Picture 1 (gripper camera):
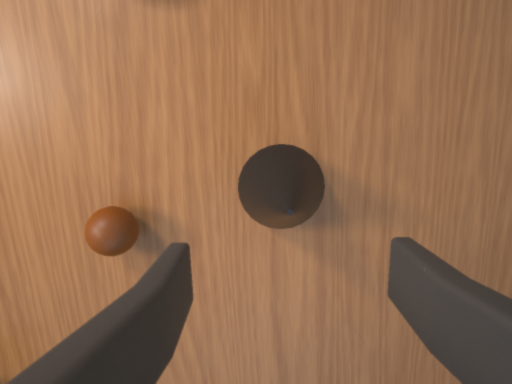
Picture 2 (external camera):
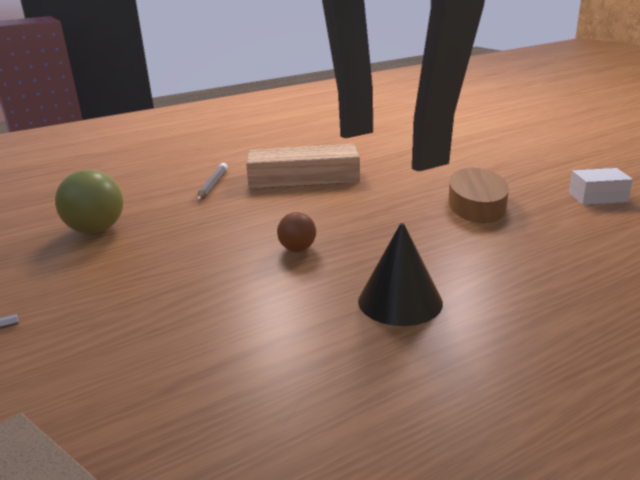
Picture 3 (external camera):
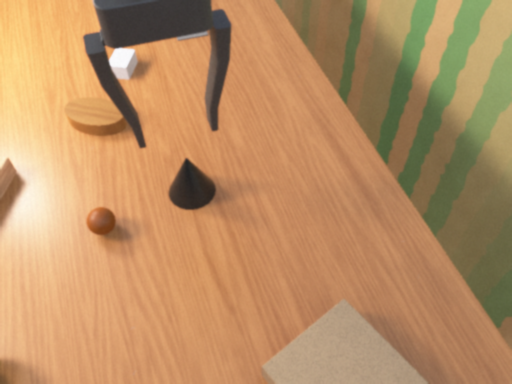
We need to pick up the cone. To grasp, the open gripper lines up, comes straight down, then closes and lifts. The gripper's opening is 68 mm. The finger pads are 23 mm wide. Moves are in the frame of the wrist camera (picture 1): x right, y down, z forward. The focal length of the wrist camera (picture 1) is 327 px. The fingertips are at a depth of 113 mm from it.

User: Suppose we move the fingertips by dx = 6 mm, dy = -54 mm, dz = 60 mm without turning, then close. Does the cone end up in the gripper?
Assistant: No.
